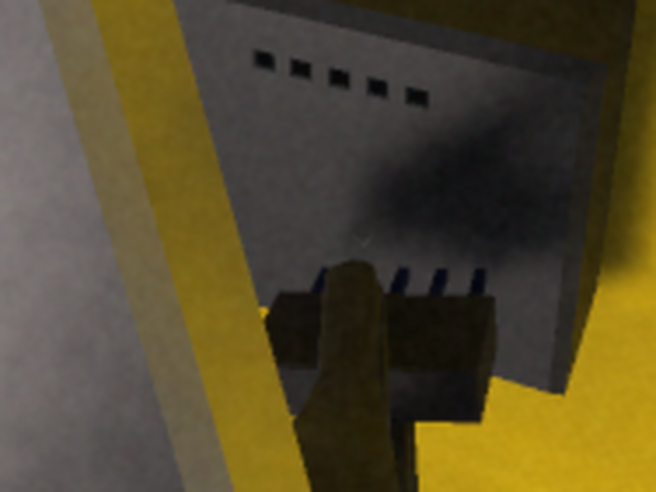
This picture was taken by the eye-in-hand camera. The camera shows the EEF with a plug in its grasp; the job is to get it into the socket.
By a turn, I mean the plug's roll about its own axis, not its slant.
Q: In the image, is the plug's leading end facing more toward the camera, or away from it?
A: away
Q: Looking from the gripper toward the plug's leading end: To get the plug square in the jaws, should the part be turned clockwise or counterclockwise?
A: counterclockwise
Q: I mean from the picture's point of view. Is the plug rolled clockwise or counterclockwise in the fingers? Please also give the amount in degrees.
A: clockwise, 10°
